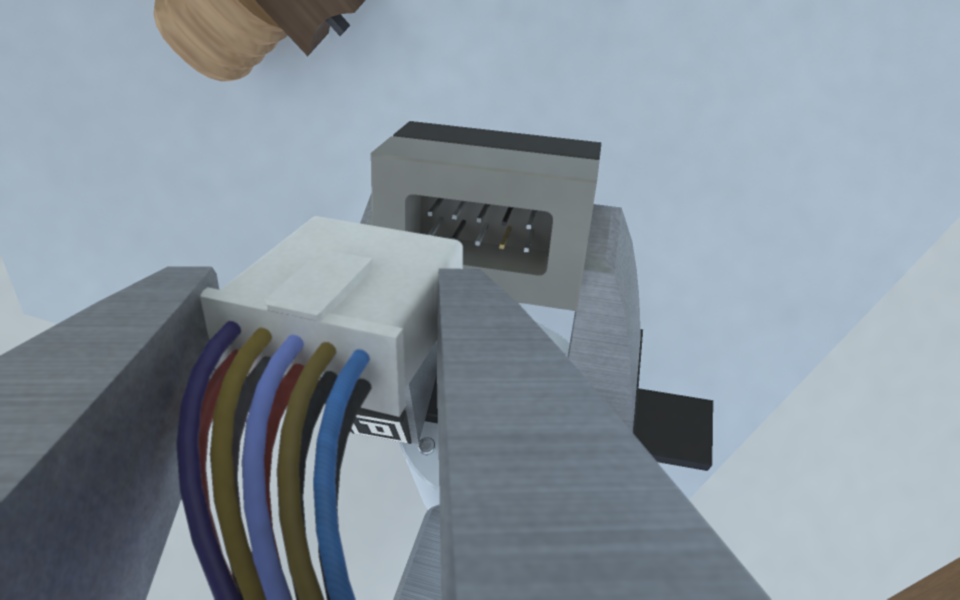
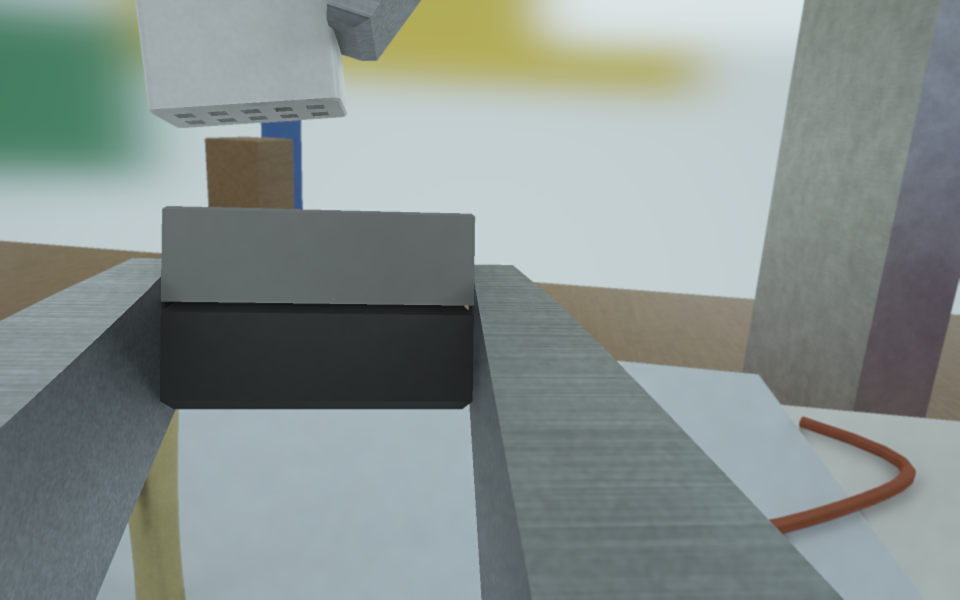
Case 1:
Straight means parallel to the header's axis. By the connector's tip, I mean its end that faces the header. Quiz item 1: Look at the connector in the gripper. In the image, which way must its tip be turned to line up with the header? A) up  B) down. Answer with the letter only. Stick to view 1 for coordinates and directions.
B
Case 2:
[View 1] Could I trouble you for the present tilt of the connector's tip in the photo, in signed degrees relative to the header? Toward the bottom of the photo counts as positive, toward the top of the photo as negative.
-3°
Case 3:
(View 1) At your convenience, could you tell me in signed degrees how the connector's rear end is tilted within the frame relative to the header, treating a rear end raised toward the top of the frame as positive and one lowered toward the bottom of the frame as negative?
-3°
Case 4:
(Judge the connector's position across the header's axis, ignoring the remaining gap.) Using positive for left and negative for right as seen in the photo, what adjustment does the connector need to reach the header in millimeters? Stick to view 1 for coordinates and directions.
-10.9 mm
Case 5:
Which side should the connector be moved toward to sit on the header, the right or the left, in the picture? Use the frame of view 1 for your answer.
right
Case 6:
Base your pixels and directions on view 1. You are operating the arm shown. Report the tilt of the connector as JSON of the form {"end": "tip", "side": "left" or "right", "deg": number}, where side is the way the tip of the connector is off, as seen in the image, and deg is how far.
{"end": "tip", "side": "right", "deg": 6}
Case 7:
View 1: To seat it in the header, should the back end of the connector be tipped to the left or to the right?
right
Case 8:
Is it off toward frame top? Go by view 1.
Yes
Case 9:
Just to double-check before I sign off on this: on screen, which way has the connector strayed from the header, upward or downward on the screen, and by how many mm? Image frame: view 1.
Upward, 1.0 mm
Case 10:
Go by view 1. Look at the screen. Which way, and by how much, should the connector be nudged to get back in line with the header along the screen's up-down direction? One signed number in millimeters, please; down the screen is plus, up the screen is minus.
+1.0 mm
